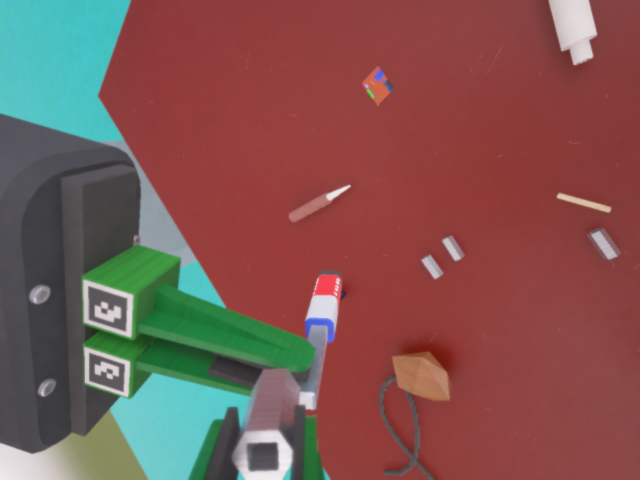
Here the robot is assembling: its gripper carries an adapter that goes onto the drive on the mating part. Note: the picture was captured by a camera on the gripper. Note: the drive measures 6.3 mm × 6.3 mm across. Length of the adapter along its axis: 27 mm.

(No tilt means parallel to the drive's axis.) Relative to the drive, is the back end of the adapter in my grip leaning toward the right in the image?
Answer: Yes
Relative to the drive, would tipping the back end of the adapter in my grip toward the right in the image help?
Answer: No
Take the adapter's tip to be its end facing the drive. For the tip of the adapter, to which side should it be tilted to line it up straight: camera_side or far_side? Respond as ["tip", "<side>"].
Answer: ["tip", "camera_side"]
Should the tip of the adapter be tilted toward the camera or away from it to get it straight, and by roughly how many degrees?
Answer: Toward the camera, 15°
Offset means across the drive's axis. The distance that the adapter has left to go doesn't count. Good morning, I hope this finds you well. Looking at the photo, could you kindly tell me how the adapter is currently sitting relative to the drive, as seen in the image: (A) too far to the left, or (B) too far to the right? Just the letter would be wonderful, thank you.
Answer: A
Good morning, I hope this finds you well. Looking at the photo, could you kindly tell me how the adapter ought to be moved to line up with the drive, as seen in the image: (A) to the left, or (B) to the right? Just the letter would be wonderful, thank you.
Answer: B
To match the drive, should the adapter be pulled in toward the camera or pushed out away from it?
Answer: Pushed out
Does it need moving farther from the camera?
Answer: Yes.
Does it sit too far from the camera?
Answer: No.
